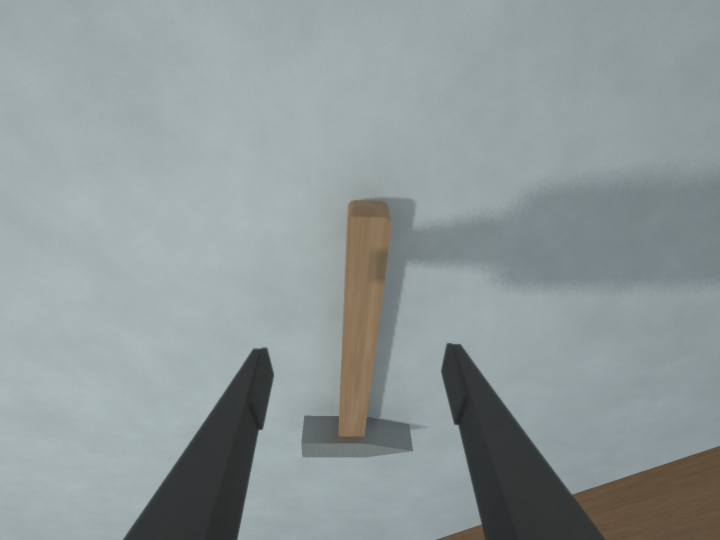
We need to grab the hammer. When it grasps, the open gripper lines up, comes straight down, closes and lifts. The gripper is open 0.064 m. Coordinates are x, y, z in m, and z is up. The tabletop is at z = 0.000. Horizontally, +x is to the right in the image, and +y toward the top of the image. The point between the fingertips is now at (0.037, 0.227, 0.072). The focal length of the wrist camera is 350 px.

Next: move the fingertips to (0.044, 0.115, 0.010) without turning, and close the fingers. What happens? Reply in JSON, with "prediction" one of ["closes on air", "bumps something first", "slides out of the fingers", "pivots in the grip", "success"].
{"prediction": "success"}

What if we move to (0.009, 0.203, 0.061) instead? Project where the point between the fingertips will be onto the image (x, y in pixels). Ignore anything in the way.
(291, 372)

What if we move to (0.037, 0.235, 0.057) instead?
(356, 313)

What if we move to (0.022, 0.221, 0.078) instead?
(314, 382)

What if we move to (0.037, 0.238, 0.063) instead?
(356, 318)

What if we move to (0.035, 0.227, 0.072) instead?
(352, 359)

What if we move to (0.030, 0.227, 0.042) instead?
(340, 304)

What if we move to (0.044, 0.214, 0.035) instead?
(371, 313)
